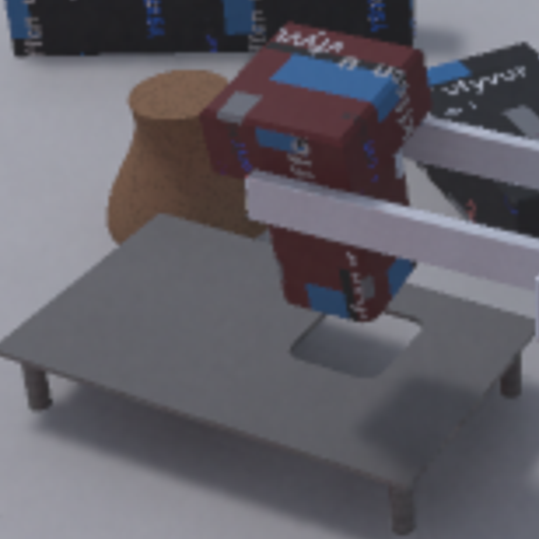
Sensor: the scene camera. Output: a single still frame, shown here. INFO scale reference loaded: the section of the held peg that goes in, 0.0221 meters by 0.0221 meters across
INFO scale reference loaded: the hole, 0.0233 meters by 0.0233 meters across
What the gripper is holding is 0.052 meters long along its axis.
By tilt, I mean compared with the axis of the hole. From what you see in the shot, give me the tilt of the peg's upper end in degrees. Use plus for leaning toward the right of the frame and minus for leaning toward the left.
-5°
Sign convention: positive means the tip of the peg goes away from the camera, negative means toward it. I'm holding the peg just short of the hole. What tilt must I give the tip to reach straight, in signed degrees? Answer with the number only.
-7
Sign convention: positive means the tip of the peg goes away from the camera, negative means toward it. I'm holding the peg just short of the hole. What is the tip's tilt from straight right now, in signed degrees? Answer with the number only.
7
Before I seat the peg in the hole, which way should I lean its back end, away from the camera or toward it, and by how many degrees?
Away from the camera, by 7 degrees.
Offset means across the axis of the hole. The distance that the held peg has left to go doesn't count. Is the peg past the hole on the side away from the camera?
No
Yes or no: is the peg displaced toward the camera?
Yes
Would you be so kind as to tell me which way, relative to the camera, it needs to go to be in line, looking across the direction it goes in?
Away from the camera
